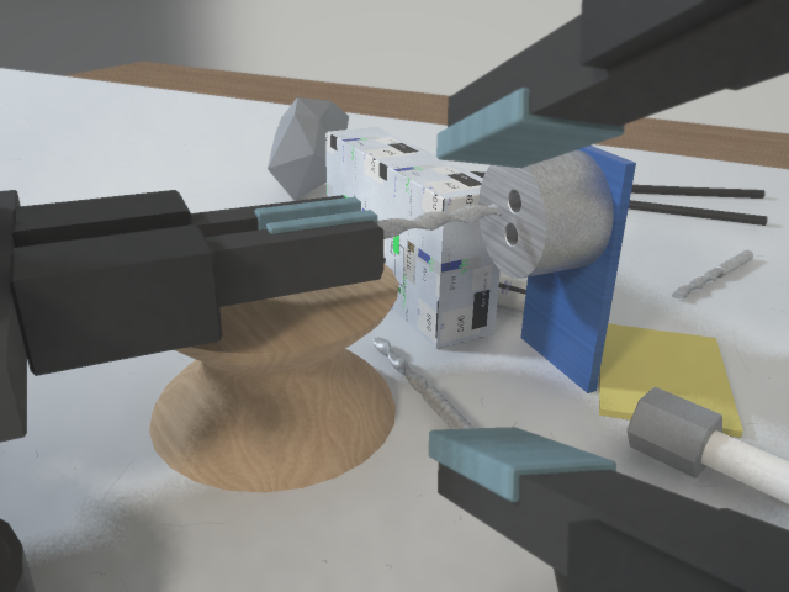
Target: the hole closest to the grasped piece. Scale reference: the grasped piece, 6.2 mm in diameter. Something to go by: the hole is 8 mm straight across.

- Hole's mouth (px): [514, 201]
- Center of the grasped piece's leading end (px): [497, 209]
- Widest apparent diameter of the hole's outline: 23 px
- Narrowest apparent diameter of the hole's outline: 12 px
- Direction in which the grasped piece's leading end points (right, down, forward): [0.87, -0.19, 0.45]
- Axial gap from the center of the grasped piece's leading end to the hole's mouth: 0.0072 m
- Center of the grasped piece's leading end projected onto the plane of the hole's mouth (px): [514, 207]
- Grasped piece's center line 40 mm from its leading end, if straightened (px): [392, 224]

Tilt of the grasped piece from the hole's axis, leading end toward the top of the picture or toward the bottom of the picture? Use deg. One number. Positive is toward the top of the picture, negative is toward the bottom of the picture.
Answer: 1

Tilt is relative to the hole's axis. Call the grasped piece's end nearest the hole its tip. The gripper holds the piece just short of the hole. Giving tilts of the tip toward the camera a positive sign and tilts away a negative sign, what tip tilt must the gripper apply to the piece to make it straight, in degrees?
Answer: +5°

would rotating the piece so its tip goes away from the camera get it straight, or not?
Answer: no
